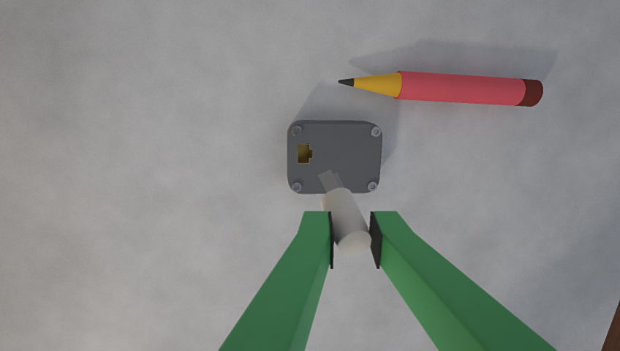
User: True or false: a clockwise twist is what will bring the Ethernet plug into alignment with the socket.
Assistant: True
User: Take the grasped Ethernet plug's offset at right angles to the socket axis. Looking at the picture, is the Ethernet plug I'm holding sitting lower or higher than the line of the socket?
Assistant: lower
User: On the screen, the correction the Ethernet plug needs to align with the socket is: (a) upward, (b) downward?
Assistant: (a) upward
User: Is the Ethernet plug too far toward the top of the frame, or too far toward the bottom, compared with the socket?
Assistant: Too far toward the bottom
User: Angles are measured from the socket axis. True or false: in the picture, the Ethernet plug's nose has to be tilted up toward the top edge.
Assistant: False
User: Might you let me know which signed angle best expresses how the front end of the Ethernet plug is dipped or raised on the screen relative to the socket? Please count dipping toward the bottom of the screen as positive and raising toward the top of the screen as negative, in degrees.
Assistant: -22°
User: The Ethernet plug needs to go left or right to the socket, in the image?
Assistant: Left
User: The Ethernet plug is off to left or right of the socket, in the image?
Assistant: Right
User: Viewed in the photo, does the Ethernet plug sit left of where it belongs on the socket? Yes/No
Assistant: No
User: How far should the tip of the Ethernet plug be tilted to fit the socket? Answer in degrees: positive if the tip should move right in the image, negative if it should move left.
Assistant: +6°
